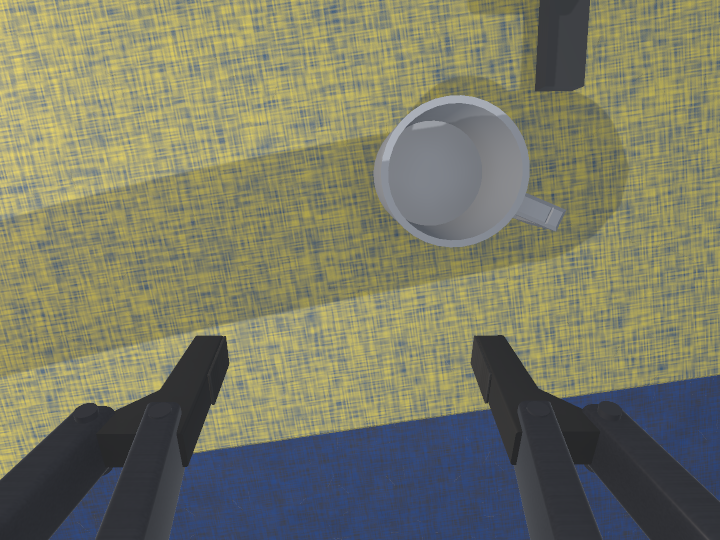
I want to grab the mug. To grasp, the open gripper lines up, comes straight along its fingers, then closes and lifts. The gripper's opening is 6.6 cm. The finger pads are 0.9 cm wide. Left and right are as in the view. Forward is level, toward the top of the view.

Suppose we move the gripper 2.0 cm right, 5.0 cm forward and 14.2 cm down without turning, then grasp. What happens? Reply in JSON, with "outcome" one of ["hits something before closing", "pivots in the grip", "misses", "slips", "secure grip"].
{"outcome": "secure grip"}

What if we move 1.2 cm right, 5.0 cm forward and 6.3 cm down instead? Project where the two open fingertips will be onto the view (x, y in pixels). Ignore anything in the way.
(293, 165) and (469, 166)

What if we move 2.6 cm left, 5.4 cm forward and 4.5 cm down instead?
(173, 153) and (369, 154)

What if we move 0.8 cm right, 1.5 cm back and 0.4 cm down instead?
(262, 397) and (495, 396)

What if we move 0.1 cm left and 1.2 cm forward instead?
(221, 305) and (470, 305)
